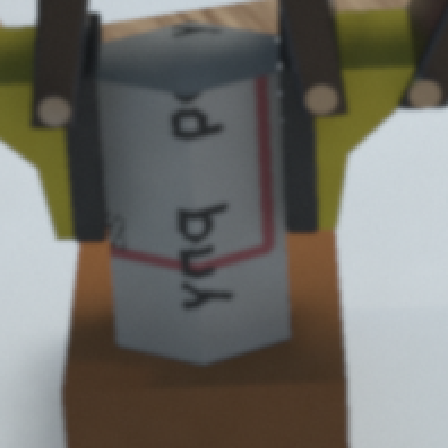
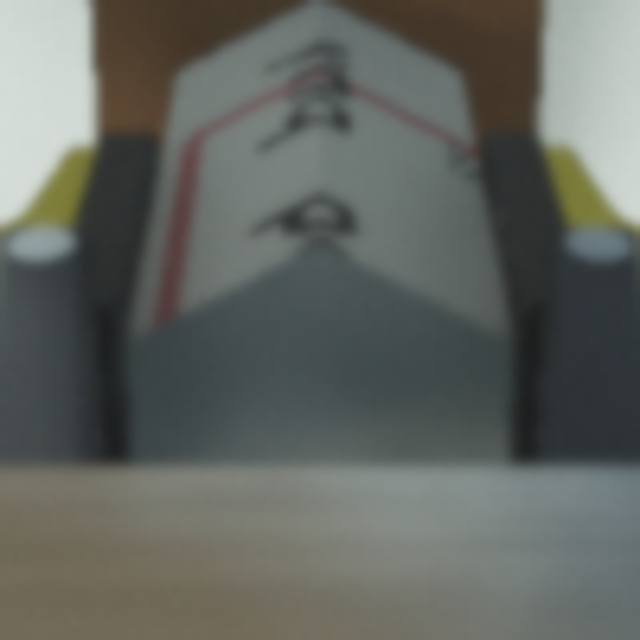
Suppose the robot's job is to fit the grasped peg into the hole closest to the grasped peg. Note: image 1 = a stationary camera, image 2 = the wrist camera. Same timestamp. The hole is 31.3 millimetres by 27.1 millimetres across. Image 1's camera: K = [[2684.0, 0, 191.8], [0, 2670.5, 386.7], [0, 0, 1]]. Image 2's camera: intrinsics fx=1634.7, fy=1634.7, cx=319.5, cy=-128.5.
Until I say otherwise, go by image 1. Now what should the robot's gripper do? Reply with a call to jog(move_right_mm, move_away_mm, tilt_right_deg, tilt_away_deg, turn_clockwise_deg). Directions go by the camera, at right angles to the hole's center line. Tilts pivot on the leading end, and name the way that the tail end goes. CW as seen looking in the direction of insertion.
jog(0.0, 0.0, 0, 0, 0)
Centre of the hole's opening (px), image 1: [204, 320]
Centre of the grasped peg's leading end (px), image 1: [204, 319]
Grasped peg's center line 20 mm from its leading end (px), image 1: [197, 203]
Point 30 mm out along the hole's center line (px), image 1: [194, 145]
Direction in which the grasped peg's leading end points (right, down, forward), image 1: [0.06, 0.88, 0.47]
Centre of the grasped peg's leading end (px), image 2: [319, 146]
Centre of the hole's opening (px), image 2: [319, 145]
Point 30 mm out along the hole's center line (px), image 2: [319, 320]
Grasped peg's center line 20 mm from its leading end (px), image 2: [319, 255]
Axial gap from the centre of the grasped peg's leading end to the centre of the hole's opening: 0 mm
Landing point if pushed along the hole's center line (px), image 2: [319, 145]
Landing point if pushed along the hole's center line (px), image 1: [204, 320]

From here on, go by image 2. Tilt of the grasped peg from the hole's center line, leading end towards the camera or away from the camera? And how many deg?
0 deg
